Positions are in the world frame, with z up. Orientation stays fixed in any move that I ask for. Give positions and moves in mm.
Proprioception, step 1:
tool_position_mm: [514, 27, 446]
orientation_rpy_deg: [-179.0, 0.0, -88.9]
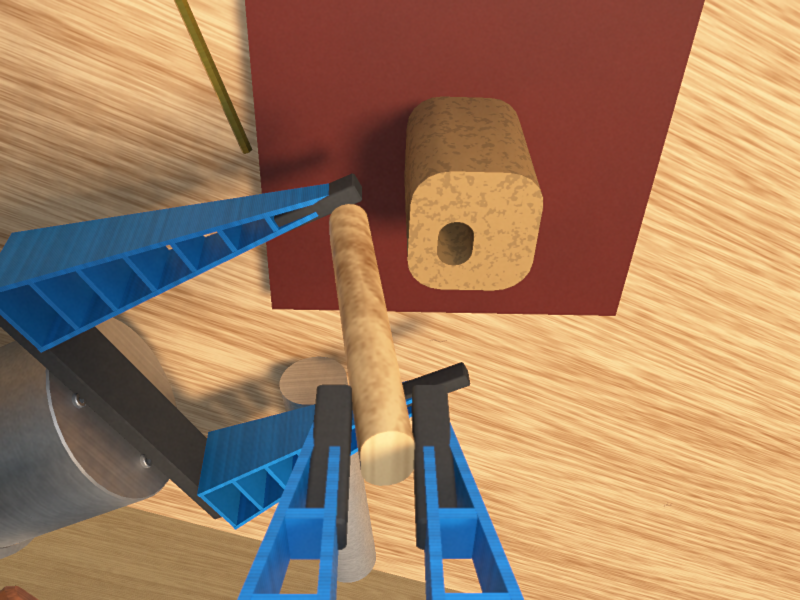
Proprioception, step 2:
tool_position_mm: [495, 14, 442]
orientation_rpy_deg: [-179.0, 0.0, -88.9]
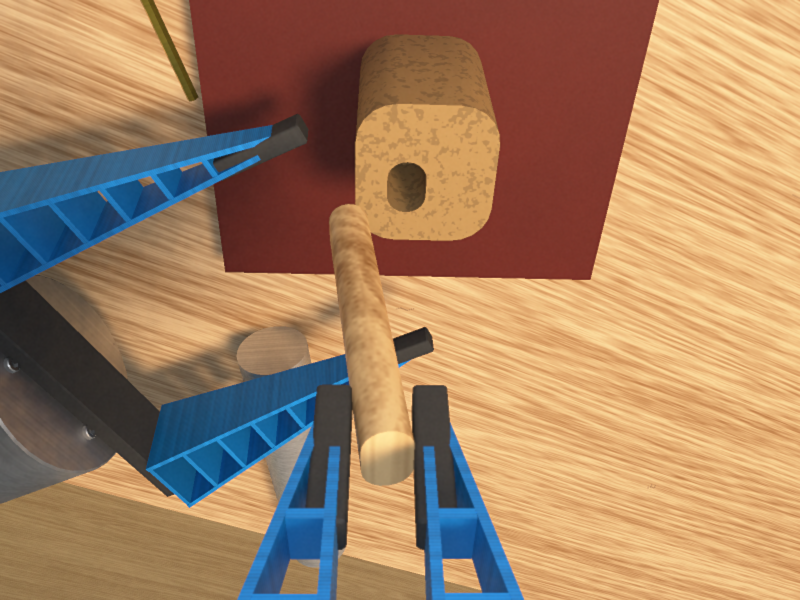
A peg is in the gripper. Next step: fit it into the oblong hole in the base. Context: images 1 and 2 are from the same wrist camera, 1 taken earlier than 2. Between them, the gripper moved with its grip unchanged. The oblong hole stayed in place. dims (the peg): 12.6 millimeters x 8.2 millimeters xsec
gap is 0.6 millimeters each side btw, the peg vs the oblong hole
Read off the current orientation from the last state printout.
[-179.0, 0.0, -88.9]
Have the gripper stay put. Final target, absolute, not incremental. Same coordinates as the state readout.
[495, 14, 442]
